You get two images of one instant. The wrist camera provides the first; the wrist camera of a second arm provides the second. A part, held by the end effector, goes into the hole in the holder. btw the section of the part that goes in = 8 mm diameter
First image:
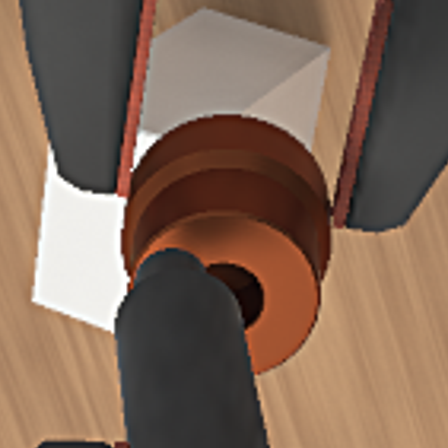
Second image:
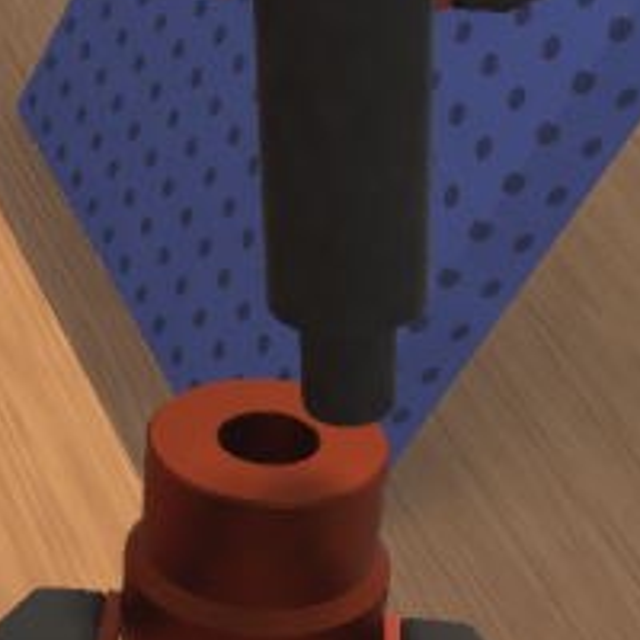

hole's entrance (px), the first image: (223, 299)
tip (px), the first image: (170, 279)
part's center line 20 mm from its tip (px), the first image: (185, 374)
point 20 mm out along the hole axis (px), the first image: (219, 394)
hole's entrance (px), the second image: (268, 437)
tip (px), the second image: (349, 403)
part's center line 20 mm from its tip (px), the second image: (345, 183)
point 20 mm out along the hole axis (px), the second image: (287, 229)
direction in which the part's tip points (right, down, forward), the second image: [0.07, 0.77, 0.63]
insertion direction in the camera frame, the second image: [-0.05, 0.79, 0.62]
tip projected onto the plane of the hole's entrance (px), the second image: (340, 477)
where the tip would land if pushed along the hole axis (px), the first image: (173, 247)
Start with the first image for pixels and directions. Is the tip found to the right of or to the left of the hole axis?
left
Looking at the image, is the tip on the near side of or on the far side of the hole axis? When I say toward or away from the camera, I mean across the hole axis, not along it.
near side
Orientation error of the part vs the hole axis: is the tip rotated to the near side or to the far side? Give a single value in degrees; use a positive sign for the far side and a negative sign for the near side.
1
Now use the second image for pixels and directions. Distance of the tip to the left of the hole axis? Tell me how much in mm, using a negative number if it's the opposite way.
-6.6
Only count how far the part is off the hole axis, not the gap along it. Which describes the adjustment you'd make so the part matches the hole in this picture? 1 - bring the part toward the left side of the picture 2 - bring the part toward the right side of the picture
1
